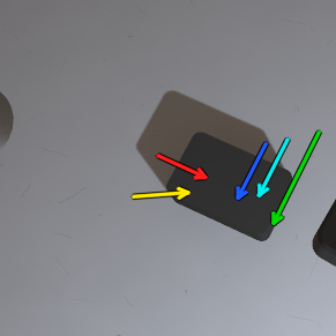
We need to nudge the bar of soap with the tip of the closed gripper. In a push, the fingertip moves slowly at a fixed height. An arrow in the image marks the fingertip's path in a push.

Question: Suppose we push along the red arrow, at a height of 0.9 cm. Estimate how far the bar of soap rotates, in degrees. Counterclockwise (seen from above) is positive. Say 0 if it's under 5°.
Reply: 0
